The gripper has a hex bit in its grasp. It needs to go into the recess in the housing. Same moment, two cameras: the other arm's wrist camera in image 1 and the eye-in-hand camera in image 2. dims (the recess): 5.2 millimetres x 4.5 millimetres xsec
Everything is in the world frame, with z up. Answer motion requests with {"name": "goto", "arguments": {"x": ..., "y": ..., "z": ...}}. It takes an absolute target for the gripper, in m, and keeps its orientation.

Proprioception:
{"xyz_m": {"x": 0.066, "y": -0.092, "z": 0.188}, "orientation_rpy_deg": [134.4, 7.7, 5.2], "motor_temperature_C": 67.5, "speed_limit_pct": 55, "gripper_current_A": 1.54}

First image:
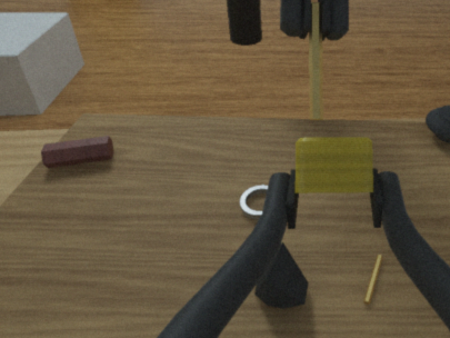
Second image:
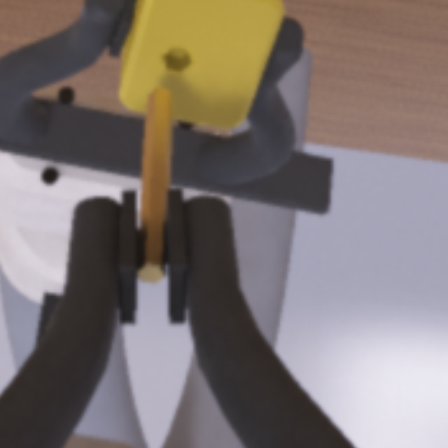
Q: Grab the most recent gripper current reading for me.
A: 1.54 A

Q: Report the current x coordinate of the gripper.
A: 0.066
